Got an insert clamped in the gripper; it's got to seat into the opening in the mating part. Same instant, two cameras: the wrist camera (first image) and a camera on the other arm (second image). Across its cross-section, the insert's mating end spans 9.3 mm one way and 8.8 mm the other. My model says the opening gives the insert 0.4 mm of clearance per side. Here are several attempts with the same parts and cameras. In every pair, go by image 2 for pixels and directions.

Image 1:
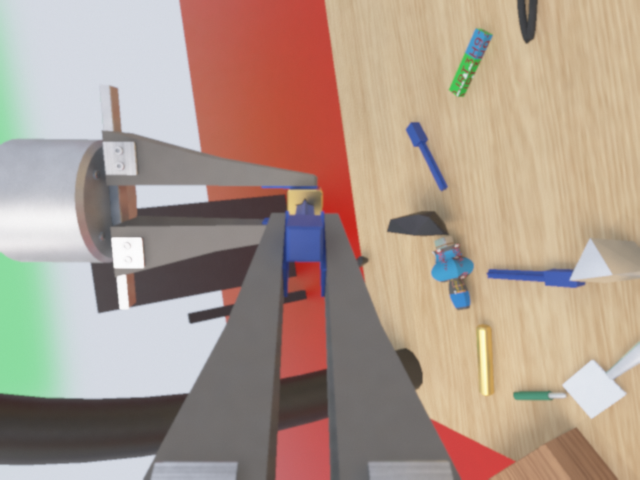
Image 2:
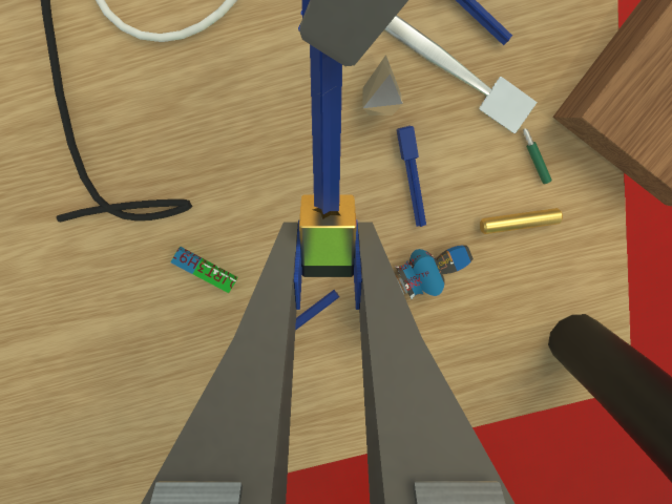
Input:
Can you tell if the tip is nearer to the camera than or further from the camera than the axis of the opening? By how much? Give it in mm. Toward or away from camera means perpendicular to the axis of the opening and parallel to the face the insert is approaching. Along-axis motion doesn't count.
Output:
0 mm
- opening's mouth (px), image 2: (327, 209)

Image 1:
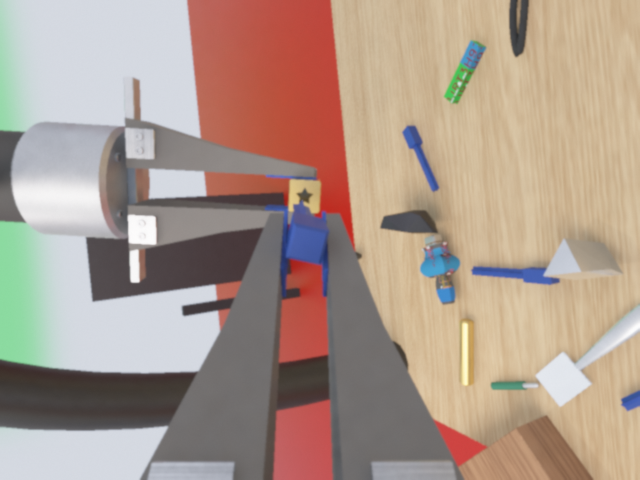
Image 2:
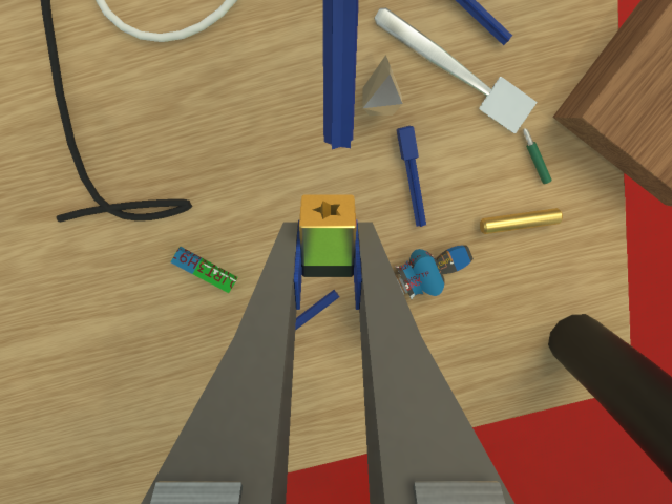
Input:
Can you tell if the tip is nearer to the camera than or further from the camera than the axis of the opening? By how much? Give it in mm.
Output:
nearer, 2 mm
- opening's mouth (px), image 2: (327, 209)

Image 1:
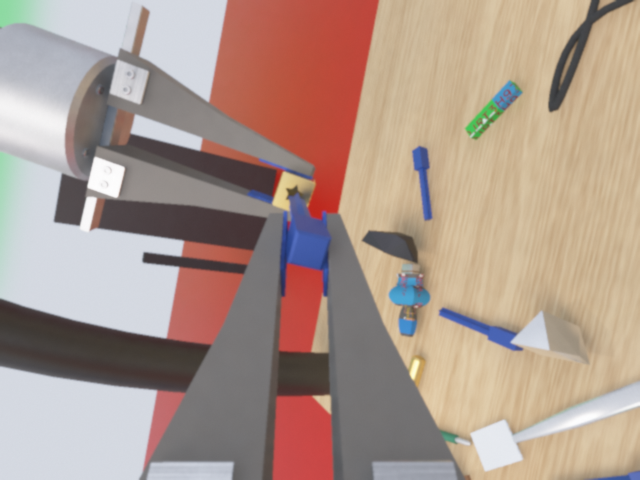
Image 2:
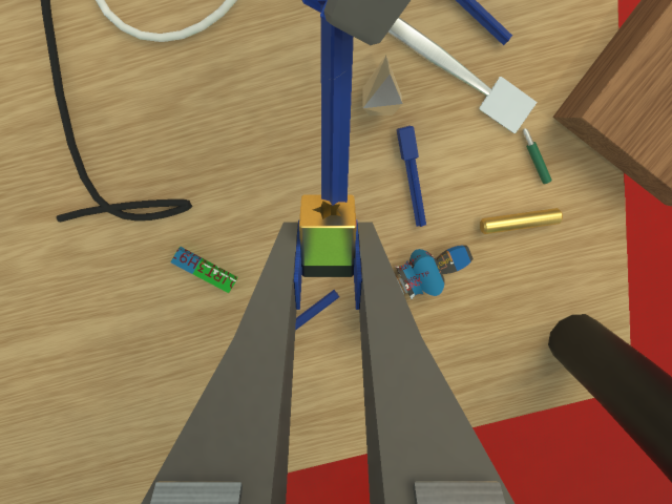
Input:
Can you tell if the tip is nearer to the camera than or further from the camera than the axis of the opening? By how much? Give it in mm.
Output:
further, 2 mm
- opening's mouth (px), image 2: (327, 209)

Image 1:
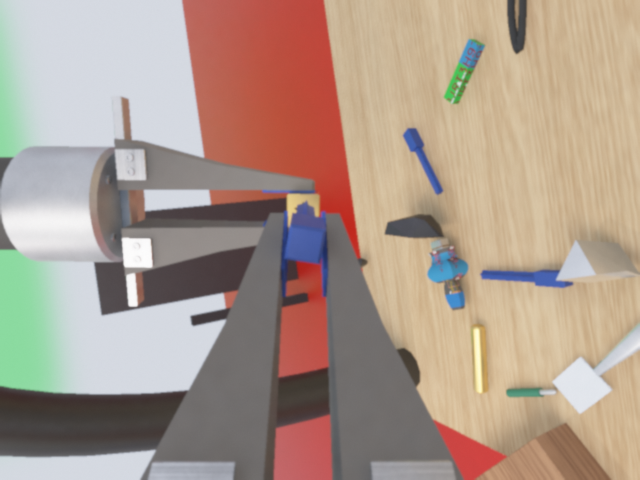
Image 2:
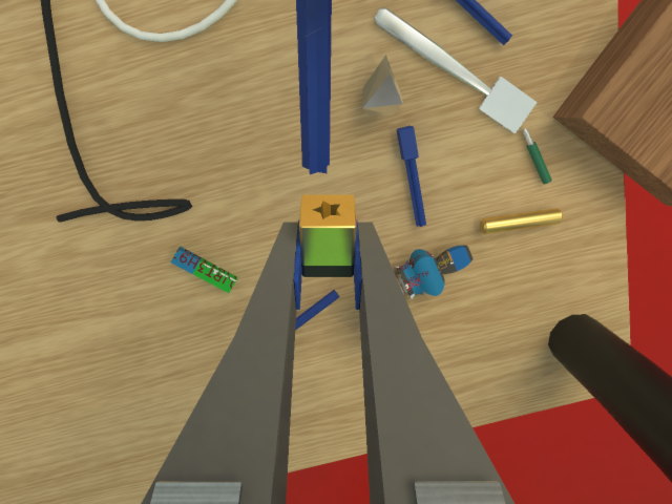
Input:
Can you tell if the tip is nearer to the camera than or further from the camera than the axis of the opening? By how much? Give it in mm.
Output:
further, 1 mm
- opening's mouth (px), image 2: (327, 209)

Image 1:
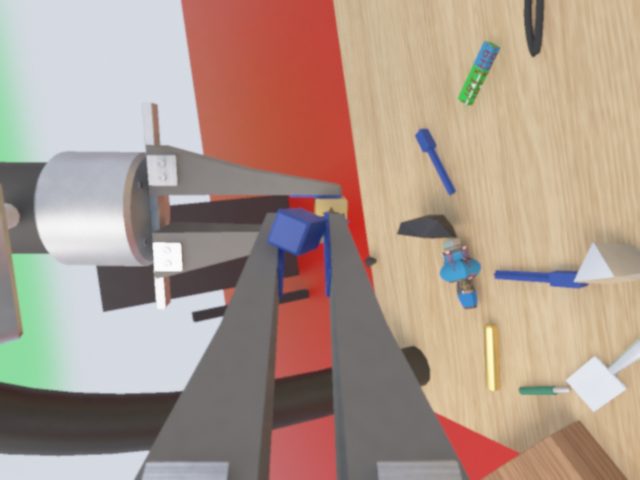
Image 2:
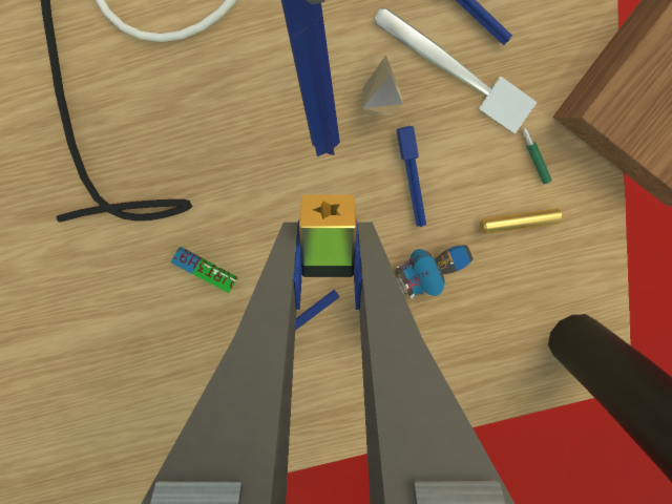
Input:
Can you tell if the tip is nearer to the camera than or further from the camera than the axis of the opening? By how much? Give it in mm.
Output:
further, 4 mm
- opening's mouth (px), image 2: (327, 209)

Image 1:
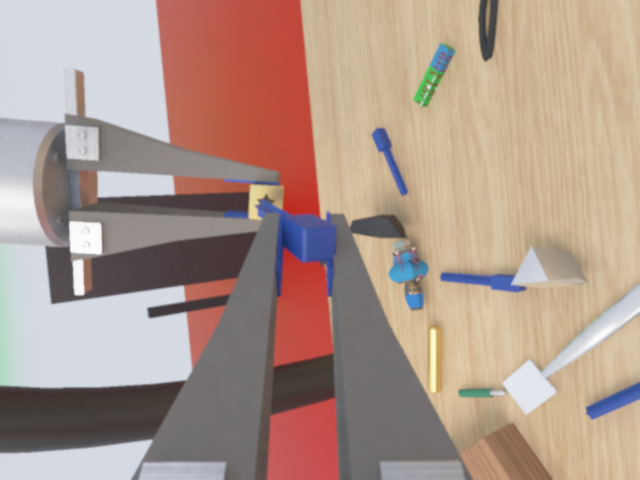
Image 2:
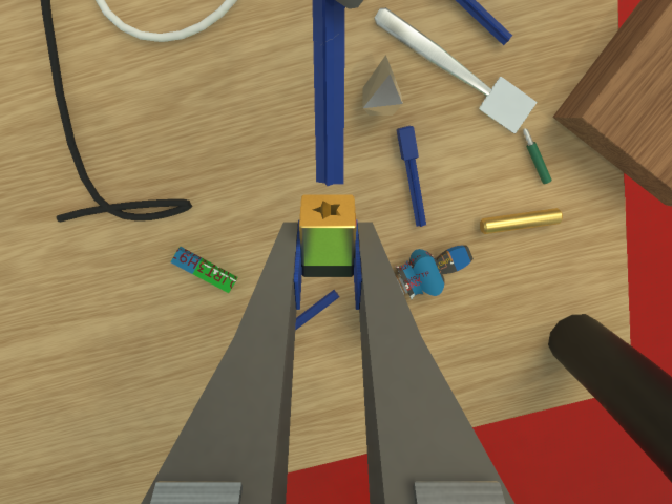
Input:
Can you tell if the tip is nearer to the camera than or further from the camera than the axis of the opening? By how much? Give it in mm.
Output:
nearer, 2 mm
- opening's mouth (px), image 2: (327, 209)
